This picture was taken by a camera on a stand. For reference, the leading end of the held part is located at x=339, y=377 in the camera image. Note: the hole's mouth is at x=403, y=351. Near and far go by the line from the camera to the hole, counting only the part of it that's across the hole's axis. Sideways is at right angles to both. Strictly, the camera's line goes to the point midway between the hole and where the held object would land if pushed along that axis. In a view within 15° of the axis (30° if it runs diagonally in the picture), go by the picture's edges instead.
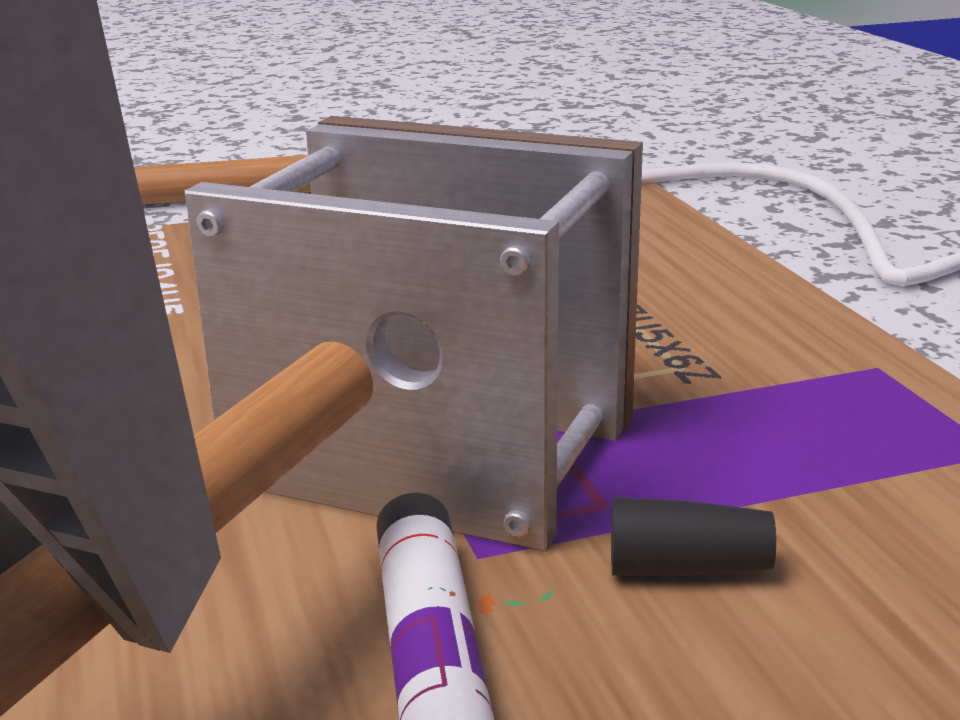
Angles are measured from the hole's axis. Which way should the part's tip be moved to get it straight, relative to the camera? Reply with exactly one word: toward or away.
away
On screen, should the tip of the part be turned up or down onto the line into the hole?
up
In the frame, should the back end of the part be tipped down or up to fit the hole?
down
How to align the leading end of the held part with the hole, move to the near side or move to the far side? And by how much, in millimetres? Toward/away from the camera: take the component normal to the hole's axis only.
Near side, 0.8 mm
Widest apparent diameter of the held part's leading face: 77 px
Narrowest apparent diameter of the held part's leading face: 58 px
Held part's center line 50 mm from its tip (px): x=150, y=526
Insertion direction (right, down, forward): [0.38, -0.40, 0.84]
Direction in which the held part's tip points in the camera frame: [0.42, -0.39, 0.82]
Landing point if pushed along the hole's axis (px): x=386, y=336
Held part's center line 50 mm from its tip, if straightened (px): x=165, y=529
